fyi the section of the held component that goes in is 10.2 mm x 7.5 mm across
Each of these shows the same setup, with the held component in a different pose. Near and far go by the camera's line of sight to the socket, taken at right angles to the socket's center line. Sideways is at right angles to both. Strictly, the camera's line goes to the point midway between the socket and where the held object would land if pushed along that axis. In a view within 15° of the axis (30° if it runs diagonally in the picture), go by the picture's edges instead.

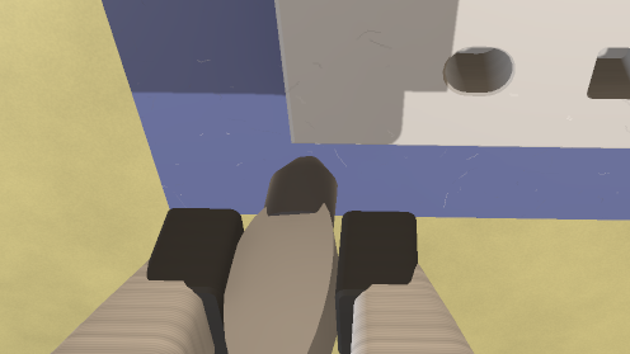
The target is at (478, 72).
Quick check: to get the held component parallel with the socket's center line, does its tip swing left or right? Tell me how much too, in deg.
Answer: 0 degrees
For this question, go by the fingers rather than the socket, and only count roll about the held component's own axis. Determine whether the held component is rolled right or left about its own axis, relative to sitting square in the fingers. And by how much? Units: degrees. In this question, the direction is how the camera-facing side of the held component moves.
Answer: 6 degrees left
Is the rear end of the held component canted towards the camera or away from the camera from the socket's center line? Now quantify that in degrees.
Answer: 6 degrees towards
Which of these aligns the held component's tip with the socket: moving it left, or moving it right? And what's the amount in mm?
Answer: 28.2 mm right
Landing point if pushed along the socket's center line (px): (317, 86)
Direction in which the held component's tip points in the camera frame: [0.01, -0.68, 0.74]

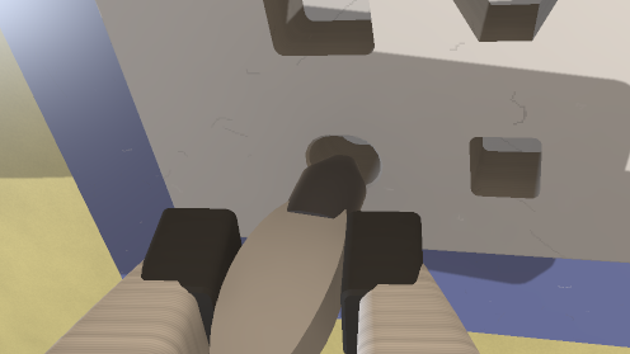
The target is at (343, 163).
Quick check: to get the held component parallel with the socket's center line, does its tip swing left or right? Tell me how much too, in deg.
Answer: 3 degrees right
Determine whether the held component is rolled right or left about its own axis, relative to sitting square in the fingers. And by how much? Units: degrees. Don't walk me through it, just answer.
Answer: 0 degrees
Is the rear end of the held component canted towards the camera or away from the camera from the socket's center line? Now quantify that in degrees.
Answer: 3 degrees away
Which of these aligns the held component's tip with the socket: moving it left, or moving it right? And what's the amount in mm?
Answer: 0.0 mm
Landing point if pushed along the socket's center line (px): (343, 163)
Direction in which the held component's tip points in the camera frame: [0.22, -0.68, 0.69]

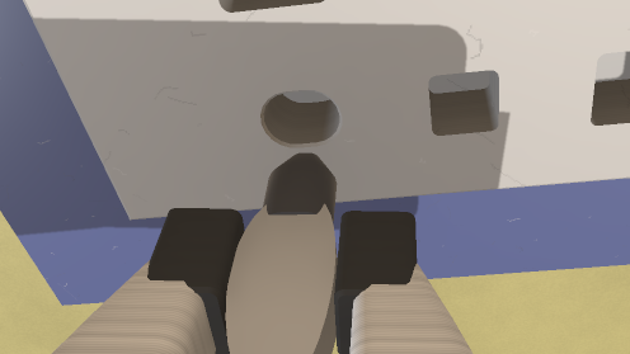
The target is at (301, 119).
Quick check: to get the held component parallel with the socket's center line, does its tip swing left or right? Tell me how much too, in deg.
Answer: 1 degree right
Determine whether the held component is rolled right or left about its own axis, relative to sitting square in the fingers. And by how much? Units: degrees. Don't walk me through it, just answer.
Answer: 2 degrees left
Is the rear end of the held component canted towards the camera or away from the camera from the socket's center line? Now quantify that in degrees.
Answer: 2 degrees away
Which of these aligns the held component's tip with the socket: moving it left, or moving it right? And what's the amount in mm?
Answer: 1.9 mm left
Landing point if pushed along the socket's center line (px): (307, 151)
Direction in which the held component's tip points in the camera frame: [0.01, -0.70, 0.71]

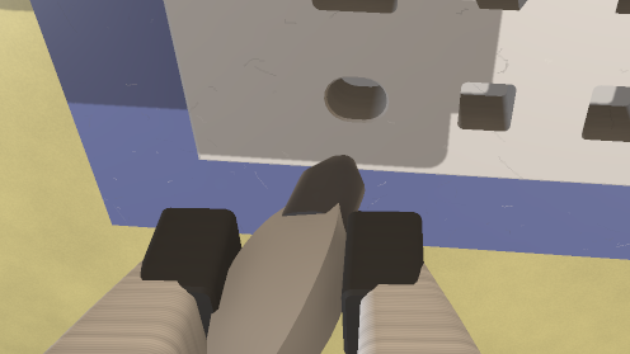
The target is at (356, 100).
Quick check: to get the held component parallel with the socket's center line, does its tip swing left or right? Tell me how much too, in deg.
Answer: 7 degrees left
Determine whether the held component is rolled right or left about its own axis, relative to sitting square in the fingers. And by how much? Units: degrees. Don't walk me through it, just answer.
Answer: 15 degrees left
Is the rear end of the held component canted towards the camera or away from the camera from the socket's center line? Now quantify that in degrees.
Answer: 2 degrees away
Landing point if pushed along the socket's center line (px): (361, 74)
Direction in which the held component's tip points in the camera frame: [0.22, -0.68, 0.70]
